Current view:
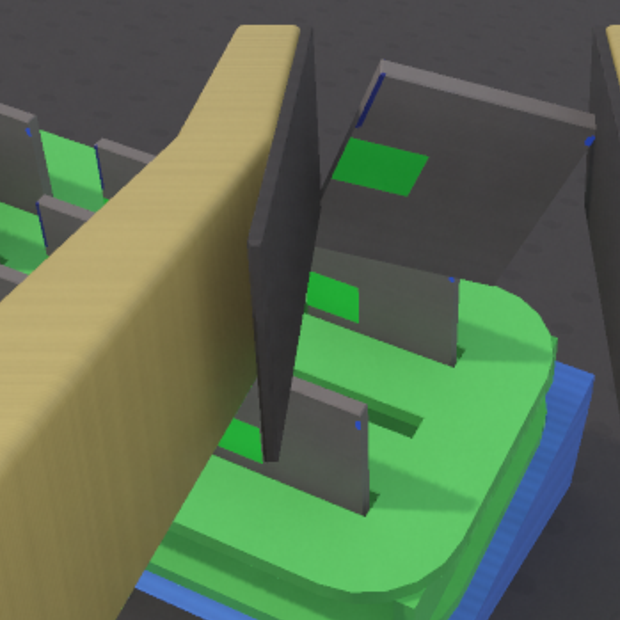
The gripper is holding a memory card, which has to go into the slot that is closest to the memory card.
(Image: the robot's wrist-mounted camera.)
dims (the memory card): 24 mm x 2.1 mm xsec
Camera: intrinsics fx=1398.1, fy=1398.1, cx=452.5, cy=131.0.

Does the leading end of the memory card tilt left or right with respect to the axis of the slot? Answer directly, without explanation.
Left
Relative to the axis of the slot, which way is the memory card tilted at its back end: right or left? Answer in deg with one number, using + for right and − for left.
17
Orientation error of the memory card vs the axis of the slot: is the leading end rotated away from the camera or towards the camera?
Away
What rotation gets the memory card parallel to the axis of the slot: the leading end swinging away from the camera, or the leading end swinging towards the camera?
Towards
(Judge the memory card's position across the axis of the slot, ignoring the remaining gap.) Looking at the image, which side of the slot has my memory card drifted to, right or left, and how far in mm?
Right, 8 mm
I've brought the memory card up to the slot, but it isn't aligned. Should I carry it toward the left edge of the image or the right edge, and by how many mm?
The left edge, 8 mm
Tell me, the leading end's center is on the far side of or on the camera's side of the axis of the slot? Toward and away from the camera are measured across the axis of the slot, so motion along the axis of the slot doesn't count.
Camera's side
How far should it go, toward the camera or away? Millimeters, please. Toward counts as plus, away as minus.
-12 mm
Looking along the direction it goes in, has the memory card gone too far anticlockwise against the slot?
Yes
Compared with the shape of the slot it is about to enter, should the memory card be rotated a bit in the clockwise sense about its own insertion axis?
Yes
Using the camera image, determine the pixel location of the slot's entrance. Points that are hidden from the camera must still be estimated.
[336, 396]
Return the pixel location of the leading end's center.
[398, 258]
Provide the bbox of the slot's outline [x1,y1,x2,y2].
[251, 356, 424, 437]
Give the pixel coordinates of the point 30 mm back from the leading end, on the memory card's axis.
[486, 106]
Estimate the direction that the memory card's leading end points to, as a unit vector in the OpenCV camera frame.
[-0.33, 0.59, 0.73]
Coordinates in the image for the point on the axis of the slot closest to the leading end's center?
[329, 191]
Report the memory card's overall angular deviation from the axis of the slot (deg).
21°
